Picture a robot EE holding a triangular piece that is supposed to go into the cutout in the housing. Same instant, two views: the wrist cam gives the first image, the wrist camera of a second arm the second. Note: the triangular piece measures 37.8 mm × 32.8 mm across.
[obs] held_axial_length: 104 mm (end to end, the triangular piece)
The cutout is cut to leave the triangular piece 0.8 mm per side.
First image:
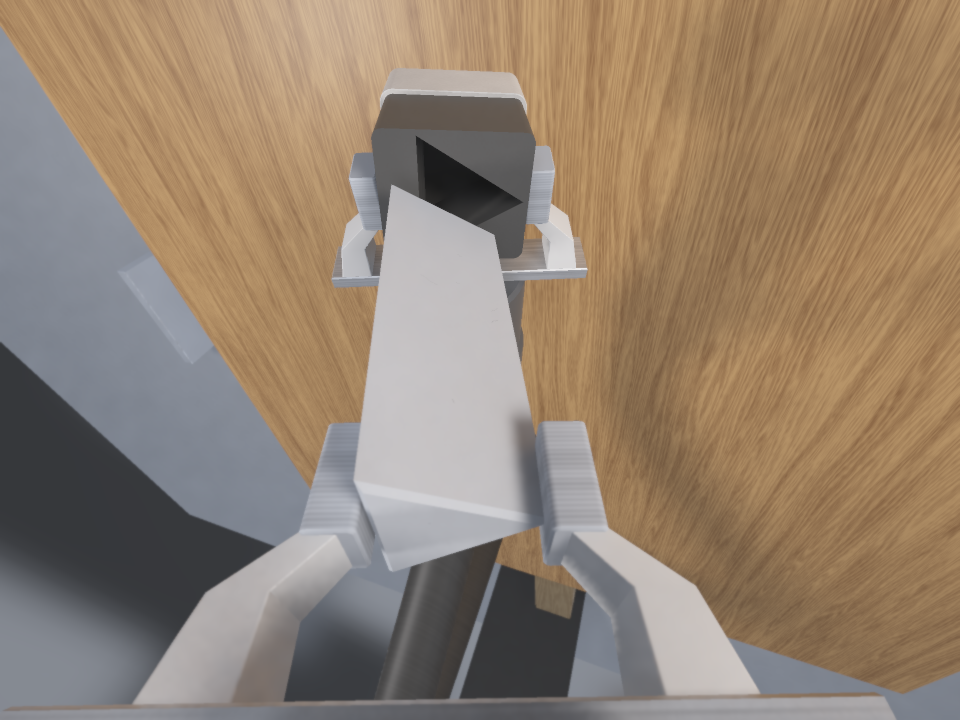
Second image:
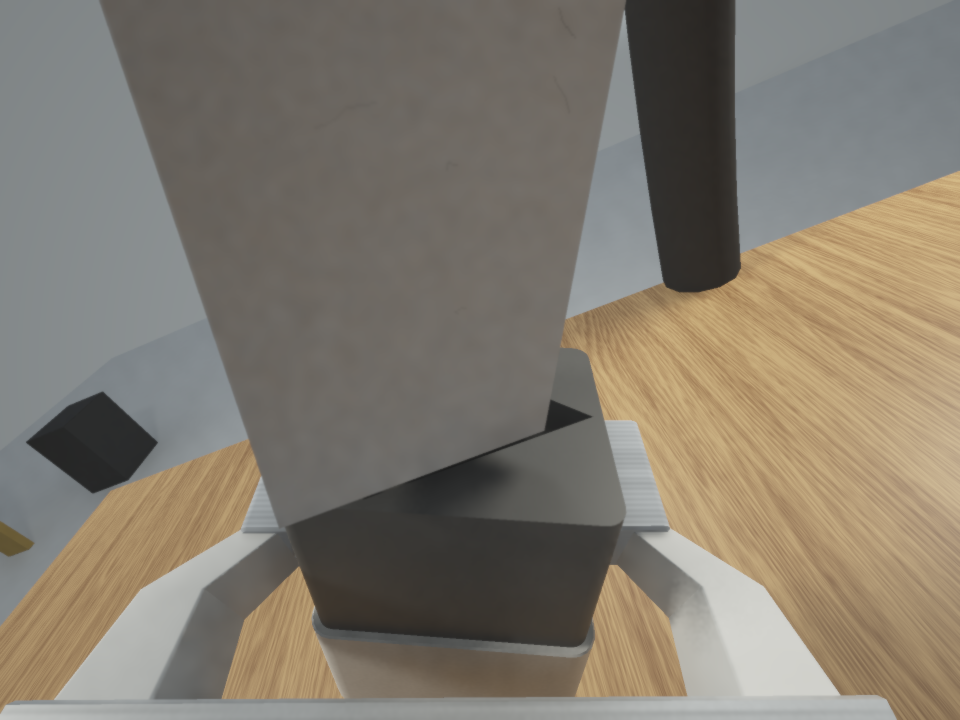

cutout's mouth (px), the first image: [454, 200]
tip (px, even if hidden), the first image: [431, 235]
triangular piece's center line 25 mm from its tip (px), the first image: [431, 277]
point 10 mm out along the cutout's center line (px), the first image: [454, 214]
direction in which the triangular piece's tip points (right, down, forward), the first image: [-0.08, -0.71, 0.70]
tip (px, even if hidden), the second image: [401, 428]
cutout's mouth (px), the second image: [460, 409]
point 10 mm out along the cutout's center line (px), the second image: [459, 363]
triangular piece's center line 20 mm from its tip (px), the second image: [393, 313]
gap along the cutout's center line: 4.8 mm
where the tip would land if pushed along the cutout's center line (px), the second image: [403, 450]
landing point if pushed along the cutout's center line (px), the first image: [431, 228]
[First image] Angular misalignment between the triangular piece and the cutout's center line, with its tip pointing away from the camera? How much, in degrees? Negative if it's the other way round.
0
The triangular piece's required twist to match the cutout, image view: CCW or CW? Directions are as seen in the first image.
CW
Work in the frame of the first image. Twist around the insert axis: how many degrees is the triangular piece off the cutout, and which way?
2°, counterclockwise
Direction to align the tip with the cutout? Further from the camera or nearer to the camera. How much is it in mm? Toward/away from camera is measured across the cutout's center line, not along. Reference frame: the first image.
10.8 mm nearer
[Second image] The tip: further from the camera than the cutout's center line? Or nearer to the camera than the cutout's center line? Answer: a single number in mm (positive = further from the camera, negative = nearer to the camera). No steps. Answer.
-8.8
